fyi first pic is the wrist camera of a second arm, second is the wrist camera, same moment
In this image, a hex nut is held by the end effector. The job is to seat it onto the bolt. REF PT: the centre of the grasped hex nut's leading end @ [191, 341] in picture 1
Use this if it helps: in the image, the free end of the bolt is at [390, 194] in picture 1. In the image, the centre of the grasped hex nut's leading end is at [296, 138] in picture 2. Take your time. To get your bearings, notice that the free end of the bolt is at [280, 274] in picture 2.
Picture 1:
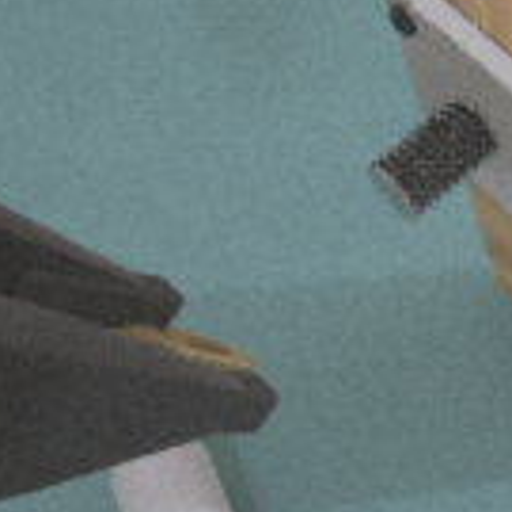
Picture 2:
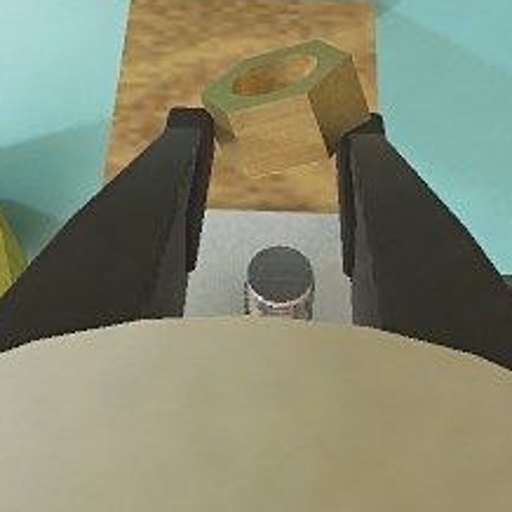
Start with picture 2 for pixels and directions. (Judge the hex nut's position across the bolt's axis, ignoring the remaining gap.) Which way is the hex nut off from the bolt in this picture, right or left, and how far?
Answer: Right, 2 mm
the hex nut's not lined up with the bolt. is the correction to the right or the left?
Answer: to the left
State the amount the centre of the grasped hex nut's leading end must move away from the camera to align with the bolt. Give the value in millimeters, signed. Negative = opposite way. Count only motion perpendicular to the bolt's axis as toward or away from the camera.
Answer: 1
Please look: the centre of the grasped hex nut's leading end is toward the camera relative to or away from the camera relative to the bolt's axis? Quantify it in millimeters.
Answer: Toward, 1 mm
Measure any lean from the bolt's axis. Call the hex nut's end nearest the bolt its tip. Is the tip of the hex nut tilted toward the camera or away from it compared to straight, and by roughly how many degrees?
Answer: Toward the camera, 28°
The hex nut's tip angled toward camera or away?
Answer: toward
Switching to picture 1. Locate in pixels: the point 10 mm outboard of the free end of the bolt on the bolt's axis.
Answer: [342, 233]
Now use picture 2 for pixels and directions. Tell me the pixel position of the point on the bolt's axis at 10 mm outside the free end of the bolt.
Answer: [281, 242]
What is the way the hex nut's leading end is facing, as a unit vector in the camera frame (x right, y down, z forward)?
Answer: [0.31, 0.88, 0.35]
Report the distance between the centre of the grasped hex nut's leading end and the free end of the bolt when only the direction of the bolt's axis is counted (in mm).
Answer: 39 mm
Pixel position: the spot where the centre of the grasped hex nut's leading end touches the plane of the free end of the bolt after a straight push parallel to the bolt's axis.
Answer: [289, 279]
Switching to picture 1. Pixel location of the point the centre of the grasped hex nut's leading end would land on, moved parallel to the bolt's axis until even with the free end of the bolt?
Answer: [382, 185]
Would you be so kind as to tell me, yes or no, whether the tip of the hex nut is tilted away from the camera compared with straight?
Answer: No
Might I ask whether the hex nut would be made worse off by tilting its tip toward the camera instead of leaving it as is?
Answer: Yes
